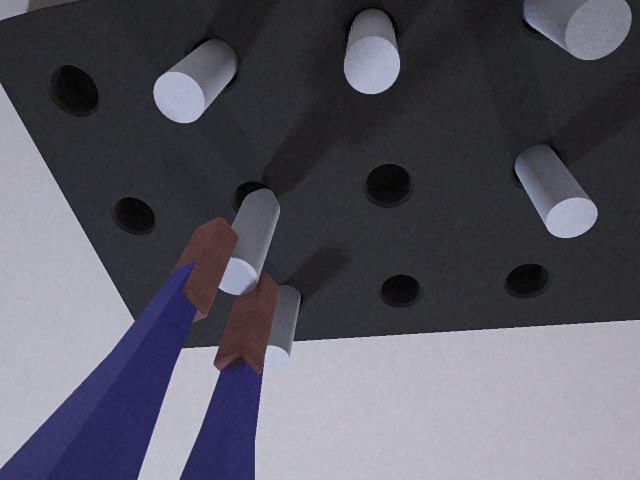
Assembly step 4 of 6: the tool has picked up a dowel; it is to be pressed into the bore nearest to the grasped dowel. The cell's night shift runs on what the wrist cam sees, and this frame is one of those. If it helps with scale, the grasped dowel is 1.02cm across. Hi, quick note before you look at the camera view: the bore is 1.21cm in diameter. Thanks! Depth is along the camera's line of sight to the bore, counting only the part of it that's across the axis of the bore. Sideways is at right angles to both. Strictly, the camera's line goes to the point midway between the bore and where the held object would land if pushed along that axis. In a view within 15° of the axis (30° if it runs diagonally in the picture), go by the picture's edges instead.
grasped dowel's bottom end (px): [265, 197]
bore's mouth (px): [254, 201]
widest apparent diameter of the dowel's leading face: 20 px
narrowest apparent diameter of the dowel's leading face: 16 px
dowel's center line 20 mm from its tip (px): [249, 236]
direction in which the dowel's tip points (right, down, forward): [0.09, -0.56, 0.82]
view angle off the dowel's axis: 31°
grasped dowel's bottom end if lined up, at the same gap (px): [253, 204]
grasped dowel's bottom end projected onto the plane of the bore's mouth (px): [266, 194]
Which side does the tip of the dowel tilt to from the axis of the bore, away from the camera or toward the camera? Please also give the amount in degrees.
1° away
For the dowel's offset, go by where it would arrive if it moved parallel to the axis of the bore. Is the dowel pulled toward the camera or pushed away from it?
pulled
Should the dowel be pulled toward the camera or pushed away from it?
pushed
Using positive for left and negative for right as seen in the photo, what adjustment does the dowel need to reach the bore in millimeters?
+2.4 mm
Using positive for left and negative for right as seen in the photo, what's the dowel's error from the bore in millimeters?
-2.4 mm
